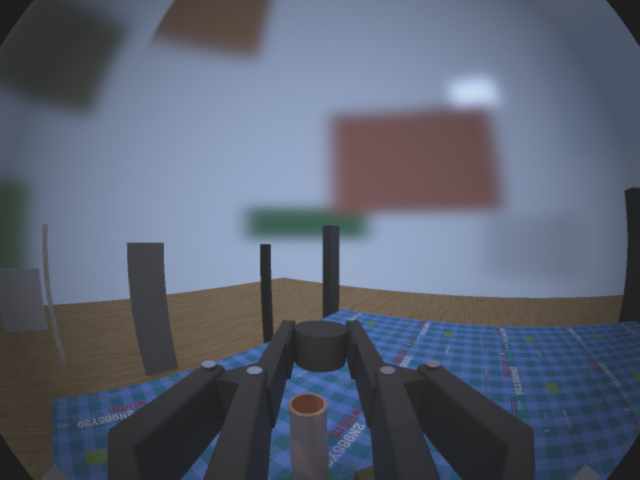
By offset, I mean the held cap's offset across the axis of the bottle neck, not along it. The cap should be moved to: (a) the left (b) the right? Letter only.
a
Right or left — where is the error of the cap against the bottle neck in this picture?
Right
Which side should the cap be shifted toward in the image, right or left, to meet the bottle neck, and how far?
Left, 6.7 mm
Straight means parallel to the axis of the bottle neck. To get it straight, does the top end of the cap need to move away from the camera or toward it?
Toward
